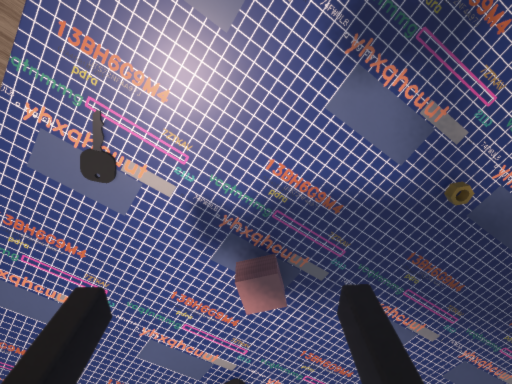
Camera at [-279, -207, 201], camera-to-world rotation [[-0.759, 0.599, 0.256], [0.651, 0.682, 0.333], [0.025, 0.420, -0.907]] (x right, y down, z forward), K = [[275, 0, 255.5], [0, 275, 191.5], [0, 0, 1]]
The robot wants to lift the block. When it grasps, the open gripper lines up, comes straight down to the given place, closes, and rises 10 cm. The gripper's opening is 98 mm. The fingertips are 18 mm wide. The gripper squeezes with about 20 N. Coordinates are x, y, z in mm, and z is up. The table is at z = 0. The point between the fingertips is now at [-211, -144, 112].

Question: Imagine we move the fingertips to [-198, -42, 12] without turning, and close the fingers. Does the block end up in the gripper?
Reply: No

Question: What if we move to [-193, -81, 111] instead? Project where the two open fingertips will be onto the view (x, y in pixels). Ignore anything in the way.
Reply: [190, 382] and [375, 379]

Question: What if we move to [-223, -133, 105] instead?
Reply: [154, 288] and [368, 286]
